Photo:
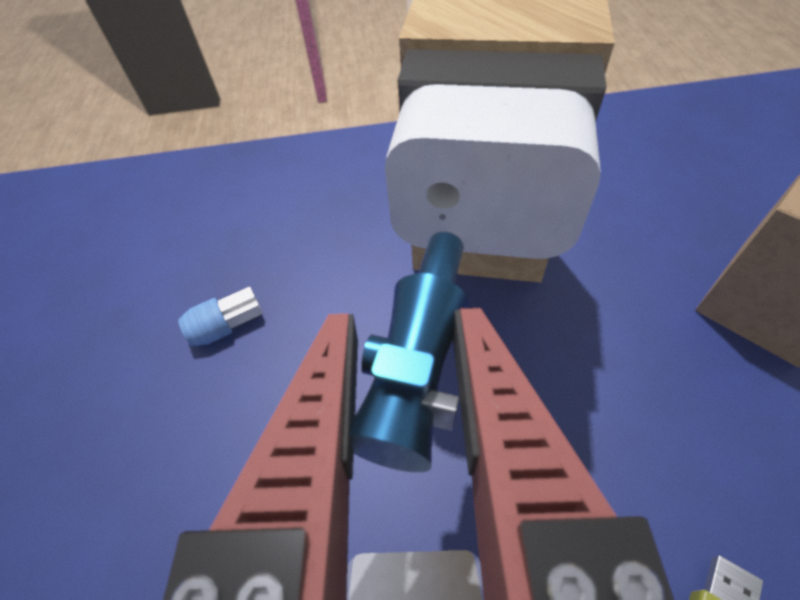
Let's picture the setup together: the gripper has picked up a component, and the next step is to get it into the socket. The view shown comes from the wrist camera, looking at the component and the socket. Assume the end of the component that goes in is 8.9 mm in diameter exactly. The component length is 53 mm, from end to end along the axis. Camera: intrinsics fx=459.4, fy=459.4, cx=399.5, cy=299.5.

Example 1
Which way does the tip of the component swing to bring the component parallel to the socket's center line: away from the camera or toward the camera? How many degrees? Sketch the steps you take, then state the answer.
If it were straight, the component would be seen about 48° from end-on
It's seen about 48° from end-on
Its back end leans 48 - 48 = 0°
Answer: 0 deg

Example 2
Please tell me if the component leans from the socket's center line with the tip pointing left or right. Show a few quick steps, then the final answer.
Tip at x=446, y=243
50 mm back along its center line: x=390, y=437
If it were straight, that would be at x=414, y=442
The difference has a component of 24.1 px left
At about 5.38 px/mm, that's 24.1 / 5.38 = 4.5 mm
Its back end leans asin(4.5 / 50) = 5° that way, so its tip points right
Answer: Right
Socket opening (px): x=442, y=196
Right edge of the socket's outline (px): x=460, y=198
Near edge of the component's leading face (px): x=448, y=232
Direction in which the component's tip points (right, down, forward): [0.26, -0.79, 0.55]
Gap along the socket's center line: 17.2 mm
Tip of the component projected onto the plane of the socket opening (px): x=454, y=196
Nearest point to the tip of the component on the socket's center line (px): x=434, y=243
